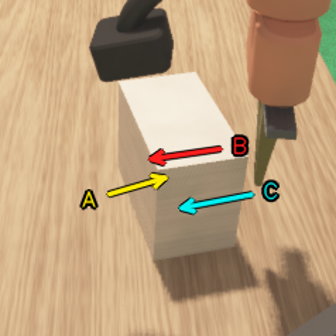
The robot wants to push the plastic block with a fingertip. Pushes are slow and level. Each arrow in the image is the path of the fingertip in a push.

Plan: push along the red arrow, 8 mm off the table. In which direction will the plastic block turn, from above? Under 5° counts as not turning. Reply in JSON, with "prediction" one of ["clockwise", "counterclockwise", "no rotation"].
{"prediction": "counterclockwise"}
